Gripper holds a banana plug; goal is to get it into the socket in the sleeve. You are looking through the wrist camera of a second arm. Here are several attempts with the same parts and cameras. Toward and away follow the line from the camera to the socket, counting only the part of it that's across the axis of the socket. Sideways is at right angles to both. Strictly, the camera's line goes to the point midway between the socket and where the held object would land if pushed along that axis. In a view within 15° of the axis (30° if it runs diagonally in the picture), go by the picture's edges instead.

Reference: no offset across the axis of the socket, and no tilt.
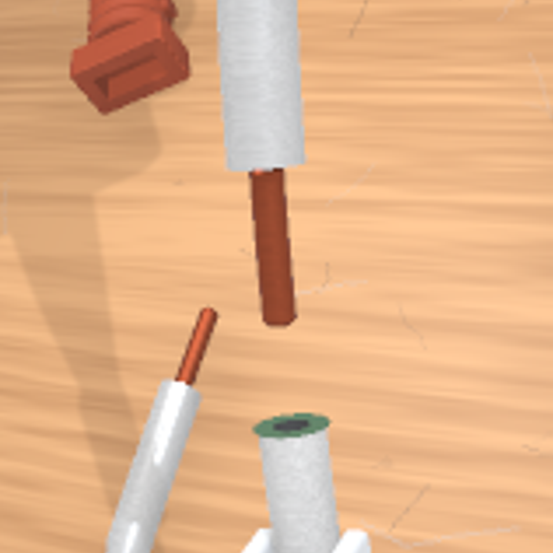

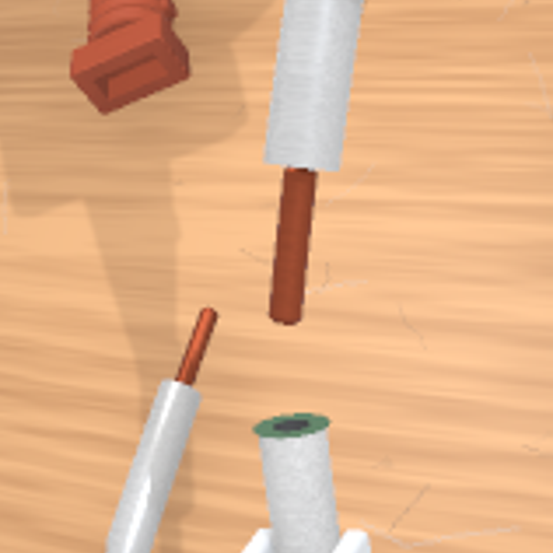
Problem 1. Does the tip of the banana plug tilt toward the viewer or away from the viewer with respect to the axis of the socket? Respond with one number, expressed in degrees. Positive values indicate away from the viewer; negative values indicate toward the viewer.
-3

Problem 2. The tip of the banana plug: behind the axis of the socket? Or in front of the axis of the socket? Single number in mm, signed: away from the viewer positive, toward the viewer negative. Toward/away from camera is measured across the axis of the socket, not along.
2.8

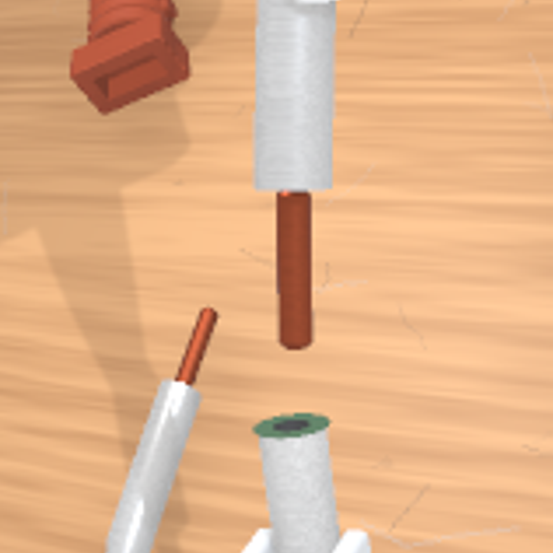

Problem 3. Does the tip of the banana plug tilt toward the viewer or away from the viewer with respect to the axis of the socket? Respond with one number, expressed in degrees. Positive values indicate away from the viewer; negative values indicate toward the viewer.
-3

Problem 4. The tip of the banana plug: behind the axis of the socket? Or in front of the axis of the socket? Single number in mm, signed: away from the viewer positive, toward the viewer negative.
0.5

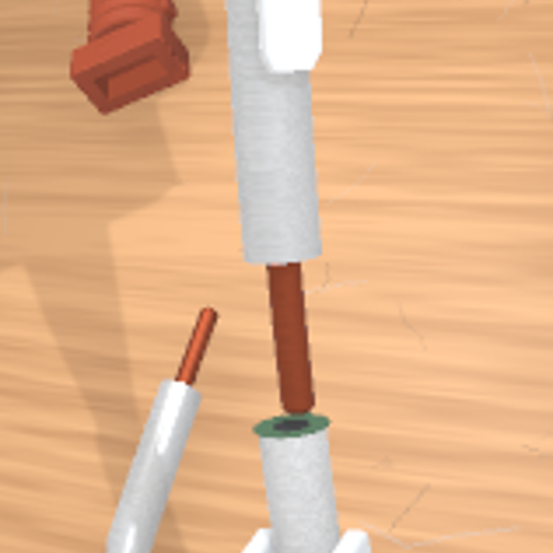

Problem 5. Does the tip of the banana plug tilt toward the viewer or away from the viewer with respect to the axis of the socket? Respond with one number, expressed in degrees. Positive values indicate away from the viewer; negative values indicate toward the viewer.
0

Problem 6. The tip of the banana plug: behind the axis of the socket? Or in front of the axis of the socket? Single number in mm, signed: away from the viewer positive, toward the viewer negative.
0.3

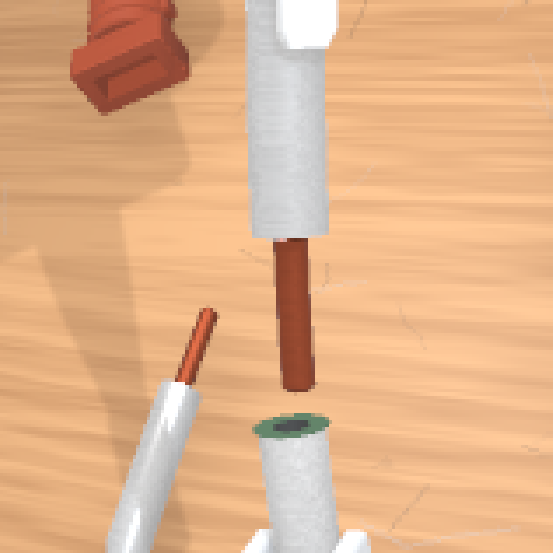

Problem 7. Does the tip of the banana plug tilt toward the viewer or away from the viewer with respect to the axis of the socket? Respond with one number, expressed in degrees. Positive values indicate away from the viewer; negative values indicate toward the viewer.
-2

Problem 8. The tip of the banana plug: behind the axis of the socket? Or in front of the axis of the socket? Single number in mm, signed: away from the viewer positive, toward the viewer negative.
0.8

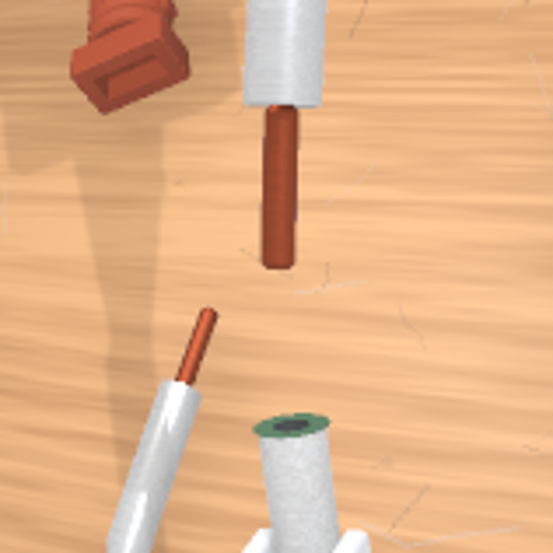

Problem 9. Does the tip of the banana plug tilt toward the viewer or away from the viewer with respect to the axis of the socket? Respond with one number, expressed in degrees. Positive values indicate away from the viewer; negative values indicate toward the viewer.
-6

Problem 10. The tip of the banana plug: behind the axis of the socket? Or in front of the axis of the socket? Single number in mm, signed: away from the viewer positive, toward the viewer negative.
-1.0
